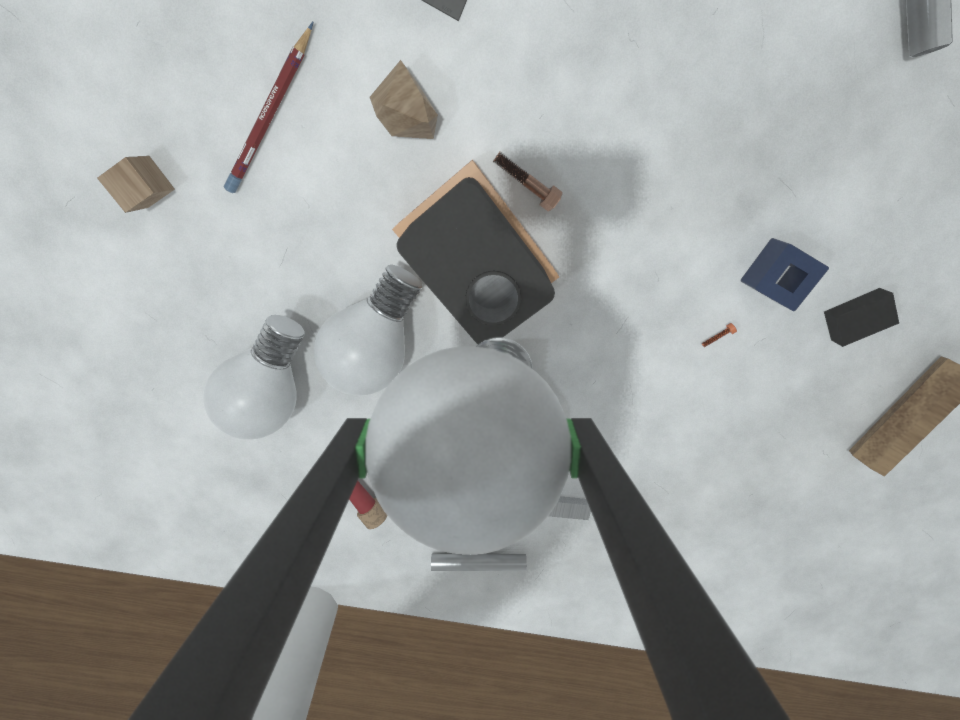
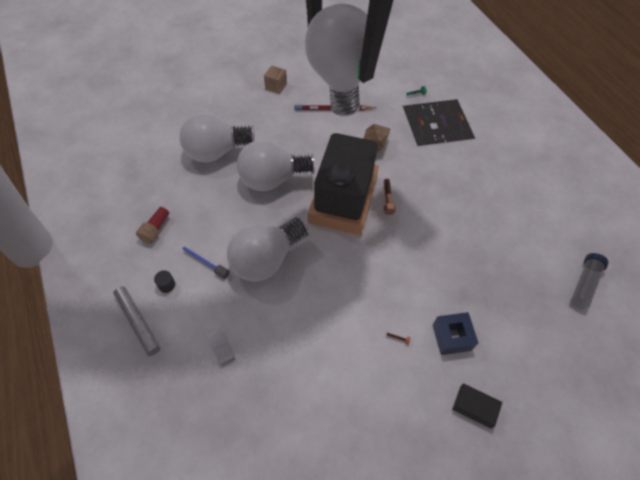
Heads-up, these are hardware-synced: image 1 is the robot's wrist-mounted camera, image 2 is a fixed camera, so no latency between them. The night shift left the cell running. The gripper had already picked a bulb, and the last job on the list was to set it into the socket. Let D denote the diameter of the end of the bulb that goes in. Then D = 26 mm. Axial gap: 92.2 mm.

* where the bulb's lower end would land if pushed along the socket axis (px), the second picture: (340, 174)
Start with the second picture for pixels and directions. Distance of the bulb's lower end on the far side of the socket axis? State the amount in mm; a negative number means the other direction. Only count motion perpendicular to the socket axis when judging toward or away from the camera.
-0.5
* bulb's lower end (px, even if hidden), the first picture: (500, 366)
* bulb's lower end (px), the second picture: (345, 108)
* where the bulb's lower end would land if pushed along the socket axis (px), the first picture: (494, 299)
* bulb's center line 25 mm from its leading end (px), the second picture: (343, 83)
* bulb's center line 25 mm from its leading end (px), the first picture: (489, 394)
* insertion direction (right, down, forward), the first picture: [0.00, -0.39, 0.92]
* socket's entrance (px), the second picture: (340, 174)
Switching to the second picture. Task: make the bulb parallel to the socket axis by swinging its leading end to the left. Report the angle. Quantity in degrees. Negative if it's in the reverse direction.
7
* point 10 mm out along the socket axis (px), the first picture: (493, 304)
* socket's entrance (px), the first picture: (493, 299)
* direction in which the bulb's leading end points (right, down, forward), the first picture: [0.20, -0.38, 0.91]
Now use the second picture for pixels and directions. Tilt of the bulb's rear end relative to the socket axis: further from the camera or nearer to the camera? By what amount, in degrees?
9° further
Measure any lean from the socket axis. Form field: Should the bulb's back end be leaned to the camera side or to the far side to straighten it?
The back end should be leaned 9° to the camera side.
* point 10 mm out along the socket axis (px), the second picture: (340, 167)
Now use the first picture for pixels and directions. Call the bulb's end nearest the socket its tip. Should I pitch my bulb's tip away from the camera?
No.
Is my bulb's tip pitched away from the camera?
Yes.
